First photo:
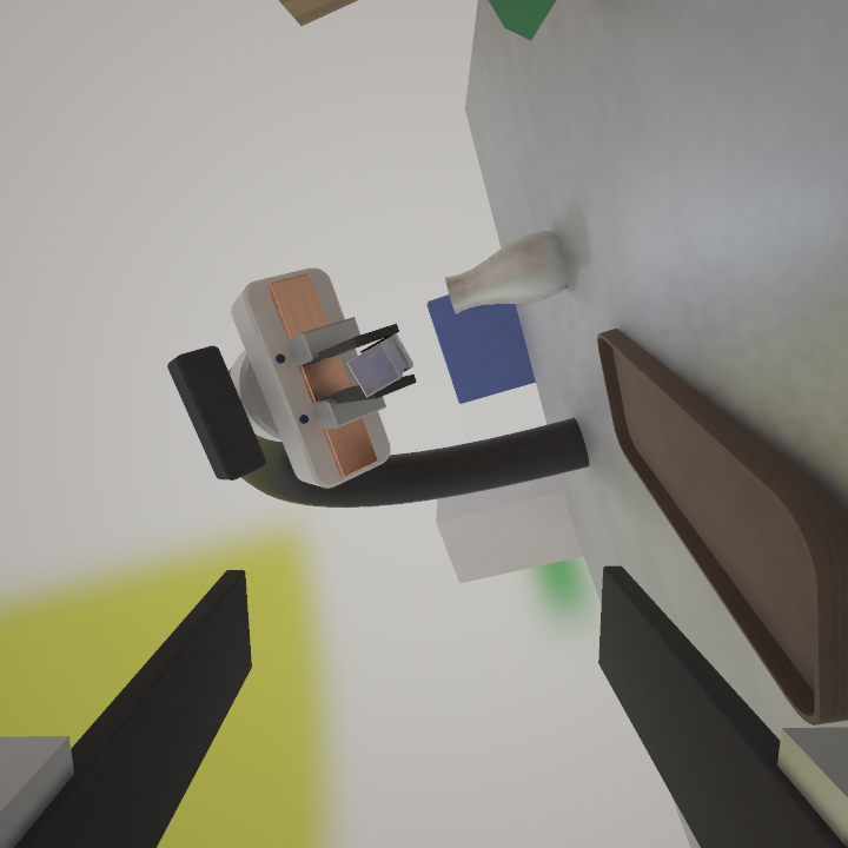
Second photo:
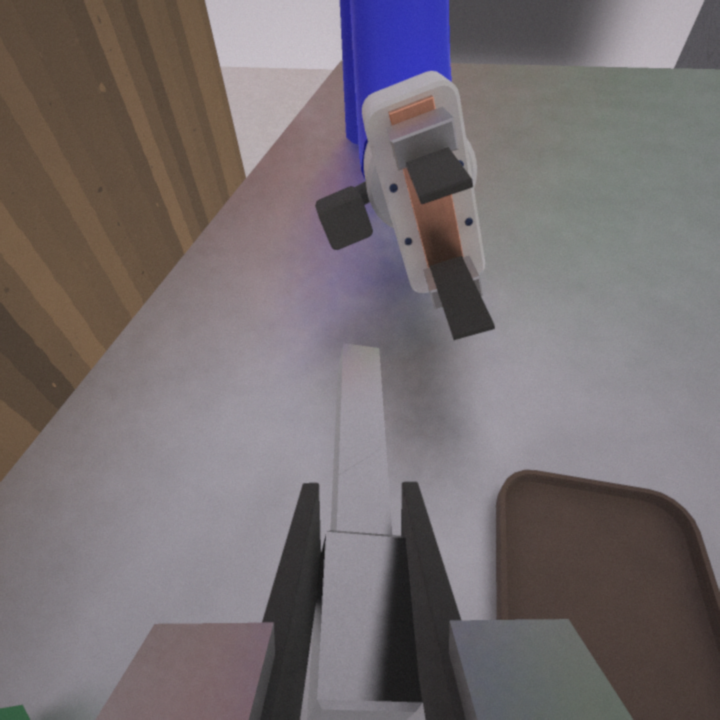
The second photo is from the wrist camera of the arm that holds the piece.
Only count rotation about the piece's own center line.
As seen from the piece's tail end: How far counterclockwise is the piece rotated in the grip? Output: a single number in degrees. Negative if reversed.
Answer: -11
